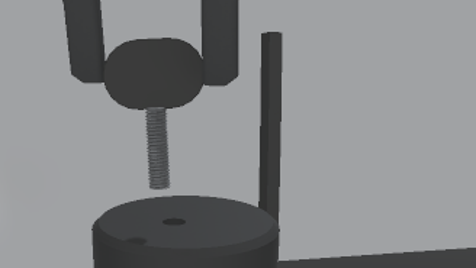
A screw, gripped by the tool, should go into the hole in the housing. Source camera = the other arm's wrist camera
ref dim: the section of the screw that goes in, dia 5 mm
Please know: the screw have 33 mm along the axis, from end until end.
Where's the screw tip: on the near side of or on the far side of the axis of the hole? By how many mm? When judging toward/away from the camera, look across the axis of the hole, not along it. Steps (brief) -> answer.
Leading end at (159, 187), hole at (174, 221)
Gap along the axis ≈ 9.5 mm
Pushed straight in, it lands at (160, 227)
Its miss has a component of 5.4 px to the near side
Scale that way ≈ 1.32 px/mm
Offset = 5.4 / 1.32 = 4.1 mm
=> near side, 4.1 mm
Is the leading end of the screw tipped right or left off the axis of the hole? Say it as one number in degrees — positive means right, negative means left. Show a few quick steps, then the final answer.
Leading end at (159, 187)
30 mm back along its center line: (153, 54)
If it were straight, that would be at (158, 54)
The difference has a component of 5.3 px left
At about 4.63 px/mm, that's 5.3 / 4.63 = 1.1 mm
Its back end leans asin(1.1 / 30) = 2° that way, so its leading end points right
=> 2
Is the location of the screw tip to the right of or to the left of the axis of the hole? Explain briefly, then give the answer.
Leading end at (159, 187), hole at (174, 221)
Gap along the axis ≈ 9.5 mm
Pushed straight in, it lands at (160, 227)
Its miss has a component of 14.0 px left
Scale that way ≈ 4.29 px/mm
Offset = 14.0 / 4.29 = 3.3 mm
=> left
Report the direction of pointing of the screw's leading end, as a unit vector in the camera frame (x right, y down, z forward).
[0.04, 0.93, 0.36]
